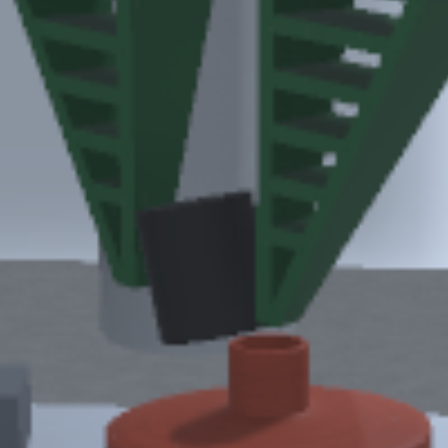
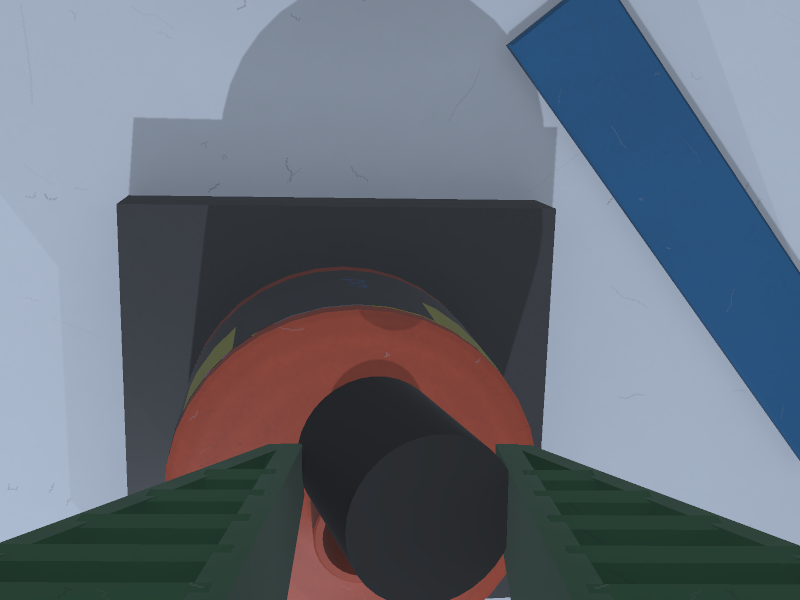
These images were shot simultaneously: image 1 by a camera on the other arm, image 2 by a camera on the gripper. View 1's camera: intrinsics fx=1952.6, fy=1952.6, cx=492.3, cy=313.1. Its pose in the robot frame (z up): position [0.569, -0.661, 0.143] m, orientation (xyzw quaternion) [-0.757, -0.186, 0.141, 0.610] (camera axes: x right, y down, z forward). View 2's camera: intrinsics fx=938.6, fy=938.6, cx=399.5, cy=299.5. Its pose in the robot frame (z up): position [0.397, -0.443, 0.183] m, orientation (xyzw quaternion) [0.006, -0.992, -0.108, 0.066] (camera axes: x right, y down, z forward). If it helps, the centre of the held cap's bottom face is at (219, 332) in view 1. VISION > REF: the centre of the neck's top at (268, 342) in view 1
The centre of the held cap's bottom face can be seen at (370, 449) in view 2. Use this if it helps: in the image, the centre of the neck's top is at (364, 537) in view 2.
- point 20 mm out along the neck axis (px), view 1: (267, 229)
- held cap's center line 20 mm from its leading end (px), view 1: (196, 214)
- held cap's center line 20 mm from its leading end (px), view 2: (425, 512)
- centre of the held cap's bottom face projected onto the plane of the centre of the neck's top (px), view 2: (367, 436)
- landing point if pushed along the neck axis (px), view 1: (219, 359)
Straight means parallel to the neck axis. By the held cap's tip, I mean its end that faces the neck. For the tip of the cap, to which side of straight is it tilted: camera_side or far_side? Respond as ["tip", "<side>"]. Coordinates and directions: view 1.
["tip", "camera_side"]
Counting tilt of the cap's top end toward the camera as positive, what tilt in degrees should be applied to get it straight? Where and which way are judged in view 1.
6°
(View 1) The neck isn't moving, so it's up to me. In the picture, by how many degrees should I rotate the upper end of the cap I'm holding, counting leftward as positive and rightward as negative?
-10°
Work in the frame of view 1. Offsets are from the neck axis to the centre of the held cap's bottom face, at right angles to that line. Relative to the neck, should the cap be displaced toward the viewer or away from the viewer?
Away from the viewer
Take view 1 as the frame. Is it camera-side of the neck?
Yes.
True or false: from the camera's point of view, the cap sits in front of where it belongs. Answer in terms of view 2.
True
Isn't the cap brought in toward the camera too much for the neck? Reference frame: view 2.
Yes
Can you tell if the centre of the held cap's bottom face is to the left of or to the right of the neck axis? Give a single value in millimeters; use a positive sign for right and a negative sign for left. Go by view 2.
+3.4
